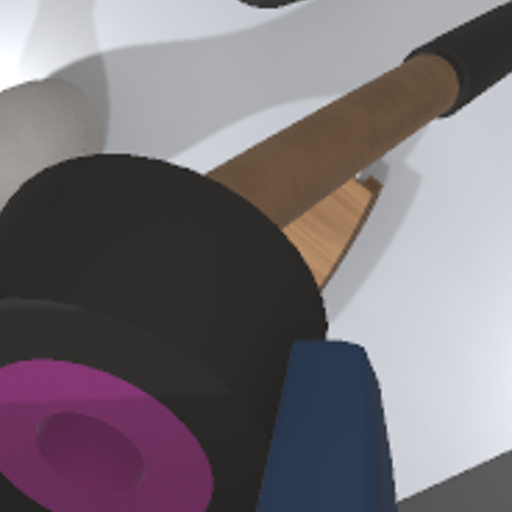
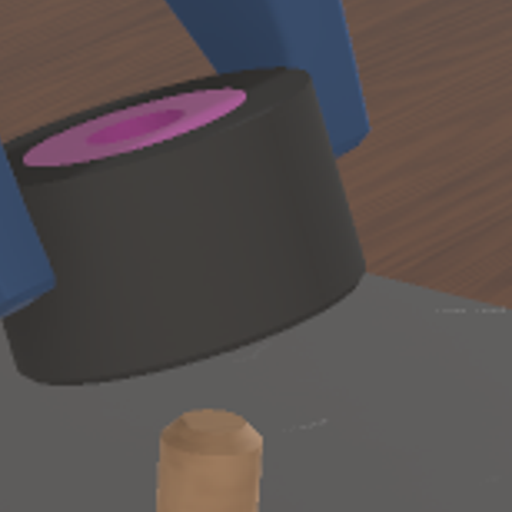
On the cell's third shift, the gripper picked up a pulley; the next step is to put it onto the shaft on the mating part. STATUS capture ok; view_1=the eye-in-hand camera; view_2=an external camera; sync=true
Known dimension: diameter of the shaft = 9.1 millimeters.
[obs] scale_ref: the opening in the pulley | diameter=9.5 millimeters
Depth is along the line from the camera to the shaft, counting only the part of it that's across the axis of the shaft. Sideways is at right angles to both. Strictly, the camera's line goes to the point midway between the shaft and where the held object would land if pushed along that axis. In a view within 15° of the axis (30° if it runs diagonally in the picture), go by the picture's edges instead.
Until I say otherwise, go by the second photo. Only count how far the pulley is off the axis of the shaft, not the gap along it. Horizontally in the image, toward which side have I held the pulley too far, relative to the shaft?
The left.
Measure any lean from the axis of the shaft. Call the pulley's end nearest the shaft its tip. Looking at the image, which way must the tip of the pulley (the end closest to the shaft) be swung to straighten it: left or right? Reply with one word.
left
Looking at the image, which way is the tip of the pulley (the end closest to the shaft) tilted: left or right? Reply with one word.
right
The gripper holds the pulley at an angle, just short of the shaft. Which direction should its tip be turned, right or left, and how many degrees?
Left, 20.0 degrees
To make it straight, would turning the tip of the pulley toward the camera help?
No
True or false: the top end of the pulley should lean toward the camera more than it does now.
True
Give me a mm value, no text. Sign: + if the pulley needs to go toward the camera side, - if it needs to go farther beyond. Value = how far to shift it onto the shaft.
2.7
